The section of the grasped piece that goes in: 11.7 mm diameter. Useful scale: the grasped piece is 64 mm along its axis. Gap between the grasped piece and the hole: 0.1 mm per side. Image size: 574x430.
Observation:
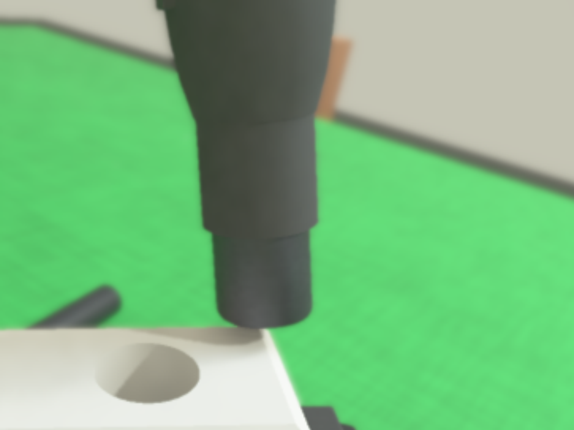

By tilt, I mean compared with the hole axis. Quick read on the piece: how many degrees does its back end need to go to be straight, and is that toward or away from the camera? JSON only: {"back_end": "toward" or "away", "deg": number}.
{"back_end": "toward", "deg": 6.9}

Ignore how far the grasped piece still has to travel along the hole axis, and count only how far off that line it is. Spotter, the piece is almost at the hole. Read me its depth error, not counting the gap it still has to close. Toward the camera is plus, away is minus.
-11.5 mm

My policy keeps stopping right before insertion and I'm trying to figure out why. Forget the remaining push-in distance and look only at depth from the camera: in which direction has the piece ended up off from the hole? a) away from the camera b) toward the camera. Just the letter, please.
a

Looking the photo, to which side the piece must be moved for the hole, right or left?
Left

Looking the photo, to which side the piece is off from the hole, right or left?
Right

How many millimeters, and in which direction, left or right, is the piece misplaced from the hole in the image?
13.3 mm, right

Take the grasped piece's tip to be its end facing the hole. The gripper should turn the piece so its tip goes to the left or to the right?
So the tip goes to the left.

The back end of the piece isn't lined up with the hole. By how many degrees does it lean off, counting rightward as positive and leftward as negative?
-5.6°
